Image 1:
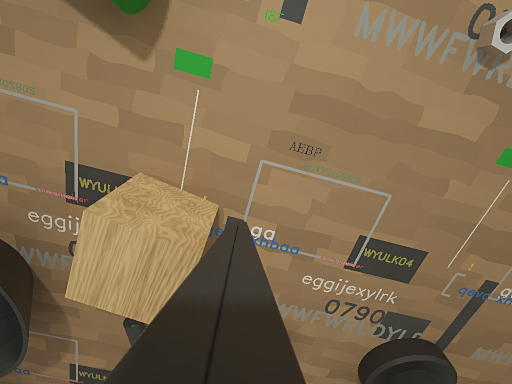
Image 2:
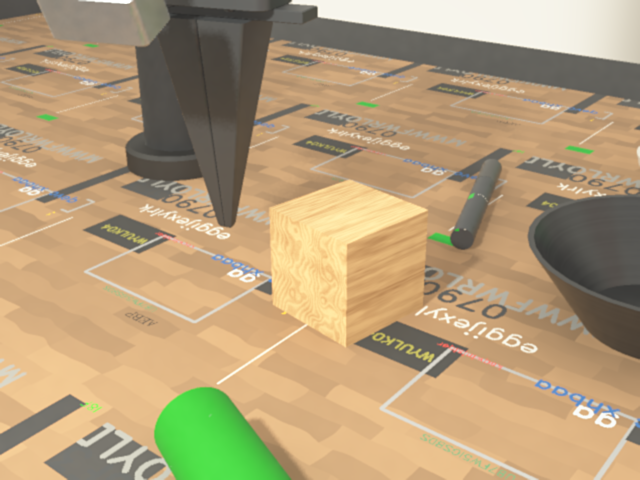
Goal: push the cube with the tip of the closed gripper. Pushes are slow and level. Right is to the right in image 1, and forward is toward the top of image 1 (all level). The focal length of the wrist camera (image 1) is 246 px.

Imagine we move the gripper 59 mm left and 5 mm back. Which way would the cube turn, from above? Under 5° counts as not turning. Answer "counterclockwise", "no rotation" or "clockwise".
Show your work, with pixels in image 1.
The push goes from (238, 224) to (133, 230).
In image 1, it goes mostly left.
The center of mass is at (152, 245). Projected to the push's height, it's at (137, 267).
The push's line passes above the center of mass.
Pushing left, above the center of mass, turns it counterclockwise.
Answer: counterclockwise
